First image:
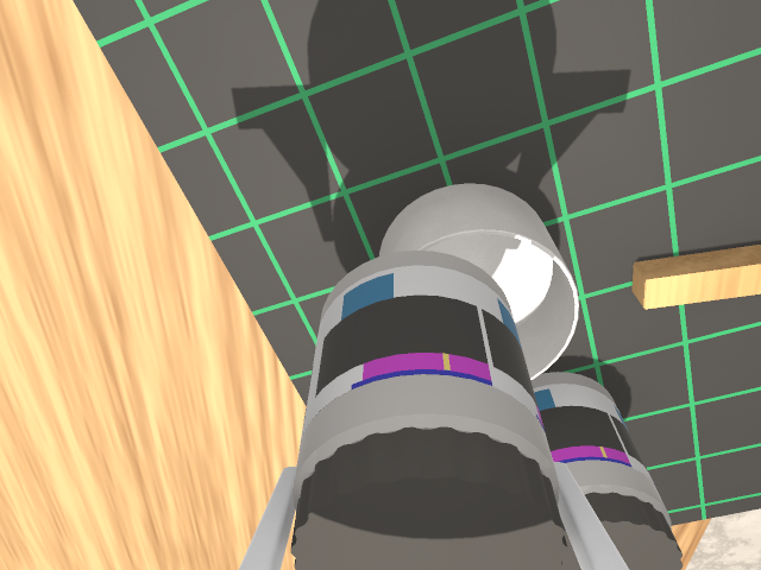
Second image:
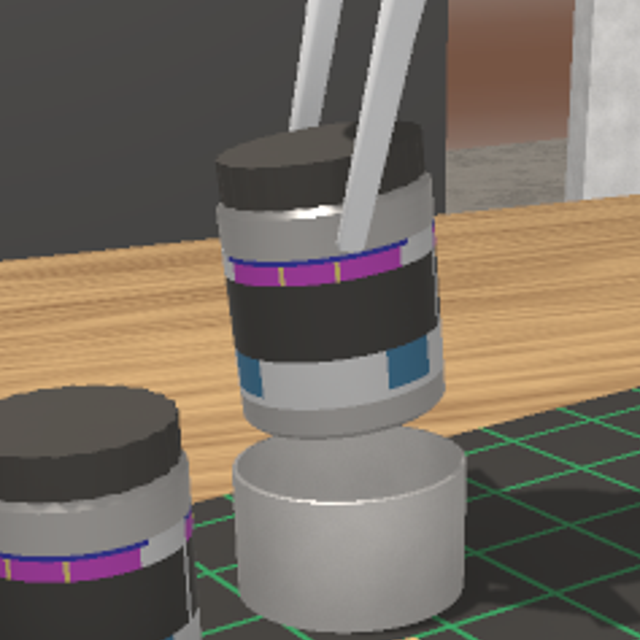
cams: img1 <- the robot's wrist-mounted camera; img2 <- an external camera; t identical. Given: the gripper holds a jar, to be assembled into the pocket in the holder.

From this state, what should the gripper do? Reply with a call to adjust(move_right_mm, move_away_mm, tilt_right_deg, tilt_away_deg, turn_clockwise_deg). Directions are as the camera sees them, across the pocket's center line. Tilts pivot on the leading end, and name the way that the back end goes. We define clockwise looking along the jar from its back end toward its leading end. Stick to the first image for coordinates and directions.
adjust(20.9, 7.9, 1, -5, 0)
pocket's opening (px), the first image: (476, 321)
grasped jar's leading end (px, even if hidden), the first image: (415, 327)
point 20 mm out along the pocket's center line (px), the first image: (484, 356)
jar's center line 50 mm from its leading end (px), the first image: (421, 449)
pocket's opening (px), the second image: (347, 460)
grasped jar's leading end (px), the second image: (343, 405)
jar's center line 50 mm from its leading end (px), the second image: (327, 246)
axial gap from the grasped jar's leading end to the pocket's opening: 10.2 mm
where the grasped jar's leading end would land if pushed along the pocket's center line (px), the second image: (344, 436)
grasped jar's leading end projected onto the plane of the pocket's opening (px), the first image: (414, 310)
